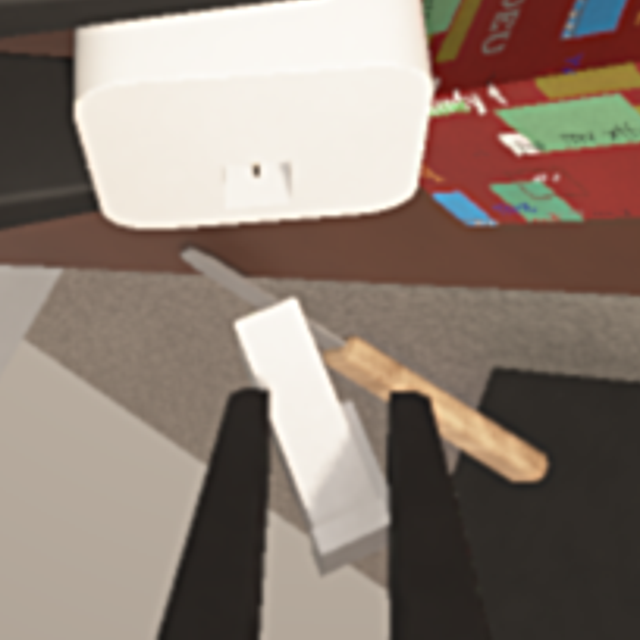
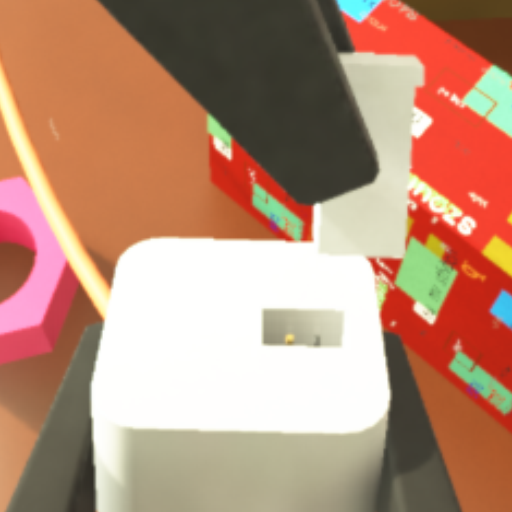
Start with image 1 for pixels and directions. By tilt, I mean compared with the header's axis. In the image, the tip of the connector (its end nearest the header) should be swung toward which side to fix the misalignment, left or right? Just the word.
right

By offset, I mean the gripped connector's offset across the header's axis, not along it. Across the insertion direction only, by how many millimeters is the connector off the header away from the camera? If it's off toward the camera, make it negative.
+5.0 mm
